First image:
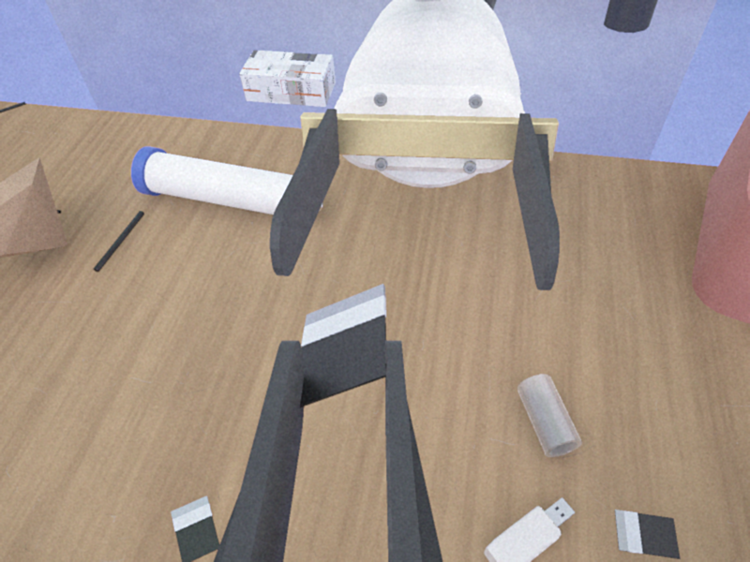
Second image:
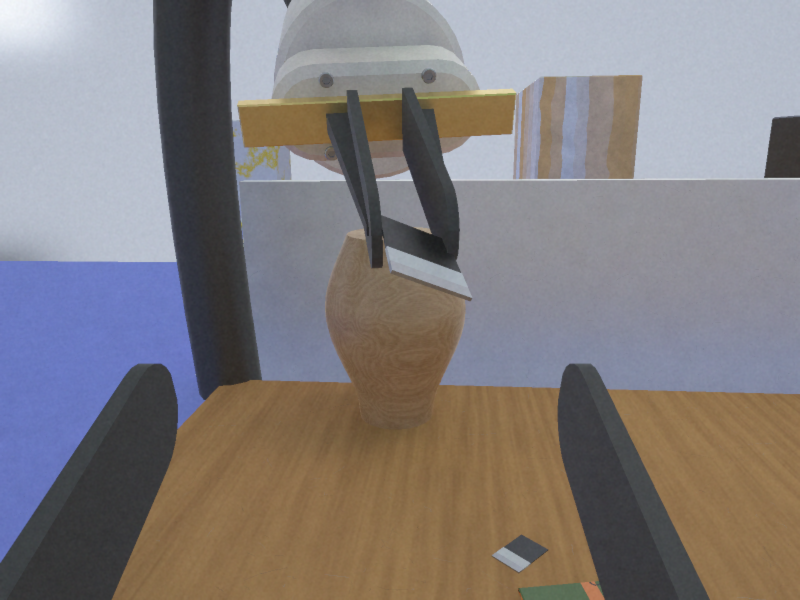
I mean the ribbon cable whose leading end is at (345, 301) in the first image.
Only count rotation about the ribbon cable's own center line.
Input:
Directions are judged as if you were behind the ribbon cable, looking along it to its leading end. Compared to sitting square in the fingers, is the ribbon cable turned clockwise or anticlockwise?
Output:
Anticlockwise
